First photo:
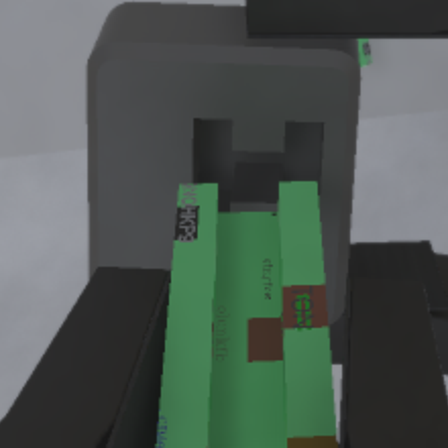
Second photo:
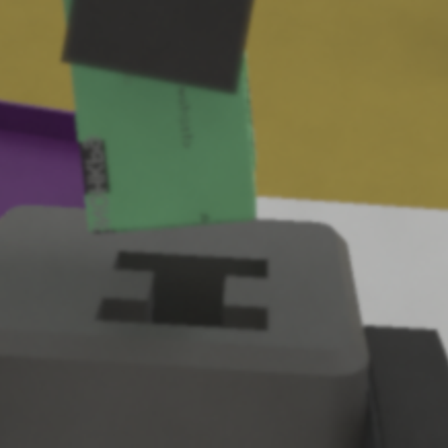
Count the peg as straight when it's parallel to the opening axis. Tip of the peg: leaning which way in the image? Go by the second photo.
Right
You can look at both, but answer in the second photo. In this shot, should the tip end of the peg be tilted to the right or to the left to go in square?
It should be tilted to the left.
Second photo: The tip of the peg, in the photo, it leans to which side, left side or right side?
right
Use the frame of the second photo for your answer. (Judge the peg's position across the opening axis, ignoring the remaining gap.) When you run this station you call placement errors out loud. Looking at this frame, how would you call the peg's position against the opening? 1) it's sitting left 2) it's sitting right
1
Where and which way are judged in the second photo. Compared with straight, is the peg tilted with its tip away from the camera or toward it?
It's tilted with its tip away from the camera.
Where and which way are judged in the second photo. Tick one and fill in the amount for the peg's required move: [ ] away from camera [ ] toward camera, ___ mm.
Toward camera, 0.7 mm
